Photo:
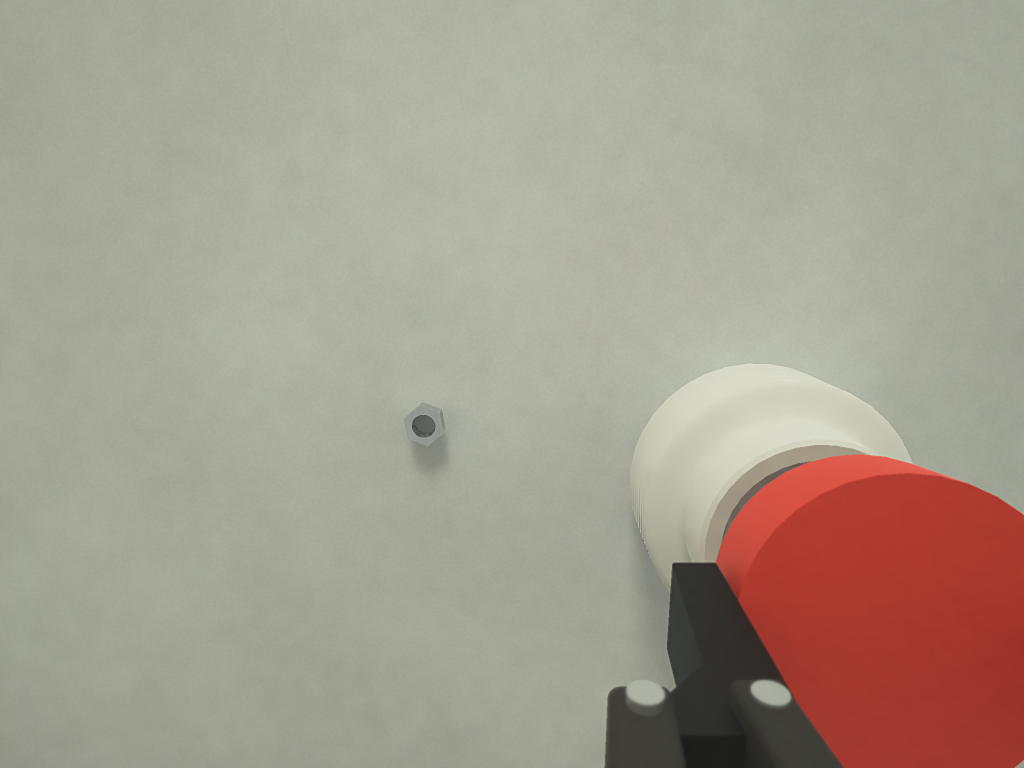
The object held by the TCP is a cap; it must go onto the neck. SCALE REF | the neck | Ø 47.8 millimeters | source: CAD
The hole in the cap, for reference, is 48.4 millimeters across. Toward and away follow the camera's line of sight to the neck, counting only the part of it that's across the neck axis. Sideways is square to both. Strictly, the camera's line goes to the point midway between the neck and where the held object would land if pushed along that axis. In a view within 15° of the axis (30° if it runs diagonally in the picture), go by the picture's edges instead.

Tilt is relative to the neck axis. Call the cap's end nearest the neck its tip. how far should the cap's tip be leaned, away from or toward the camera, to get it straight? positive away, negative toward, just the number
-8.7°
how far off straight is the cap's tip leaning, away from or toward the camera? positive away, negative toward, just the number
+8.7°
